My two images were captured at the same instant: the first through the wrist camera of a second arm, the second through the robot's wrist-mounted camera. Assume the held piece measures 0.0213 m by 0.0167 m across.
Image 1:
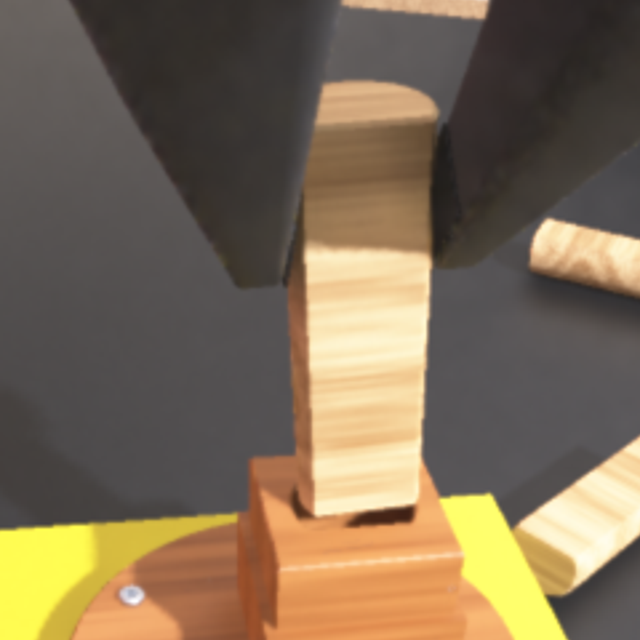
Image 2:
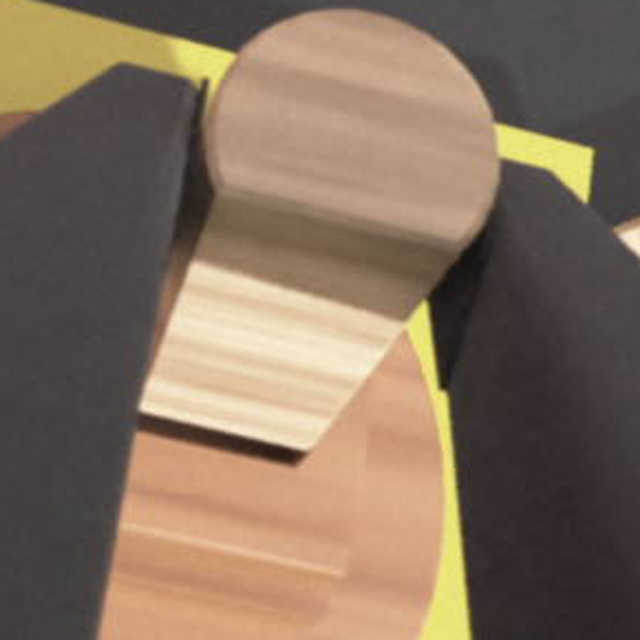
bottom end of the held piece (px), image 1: (358, 491)
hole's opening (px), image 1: (353, 503)
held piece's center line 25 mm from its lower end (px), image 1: (358, 366)
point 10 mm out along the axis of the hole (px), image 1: (357, 456)
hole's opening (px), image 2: (221, 382)
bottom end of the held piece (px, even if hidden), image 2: (234, 373)
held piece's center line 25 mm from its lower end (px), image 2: (272, 301)
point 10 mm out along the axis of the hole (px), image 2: (242, 357)
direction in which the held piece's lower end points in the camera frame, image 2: [-0.17, 0.42, 0.89]
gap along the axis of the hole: 2.0 mm
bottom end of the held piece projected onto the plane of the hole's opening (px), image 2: (230, 378)
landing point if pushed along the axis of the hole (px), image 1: (357, 500)
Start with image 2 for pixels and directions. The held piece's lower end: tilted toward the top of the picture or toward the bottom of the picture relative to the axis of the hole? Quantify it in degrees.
0.6 deg down
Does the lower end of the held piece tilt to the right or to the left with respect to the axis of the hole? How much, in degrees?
4.8 deg right
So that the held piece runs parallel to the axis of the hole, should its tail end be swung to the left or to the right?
right
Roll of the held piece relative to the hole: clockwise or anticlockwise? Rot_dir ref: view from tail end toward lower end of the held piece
clockwise
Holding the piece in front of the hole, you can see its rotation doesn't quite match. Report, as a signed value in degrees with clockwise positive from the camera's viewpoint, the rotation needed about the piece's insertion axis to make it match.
-1.5 degrees
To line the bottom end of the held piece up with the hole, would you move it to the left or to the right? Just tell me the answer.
left
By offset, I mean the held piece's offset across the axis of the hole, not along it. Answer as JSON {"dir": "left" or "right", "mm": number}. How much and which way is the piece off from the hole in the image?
{"dir": "right", "mm": 1.0}
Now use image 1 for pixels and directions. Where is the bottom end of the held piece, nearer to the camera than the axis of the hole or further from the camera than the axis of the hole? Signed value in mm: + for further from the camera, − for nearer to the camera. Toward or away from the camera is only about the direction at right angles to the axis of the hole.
0.9
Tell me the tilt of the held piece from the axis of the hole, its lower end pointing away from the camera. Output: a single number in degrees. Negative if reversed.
1.5
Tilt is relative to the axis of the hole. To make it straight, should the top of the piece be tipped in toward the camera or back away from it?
It should be tipped 1.5 degrees back away from the camera.
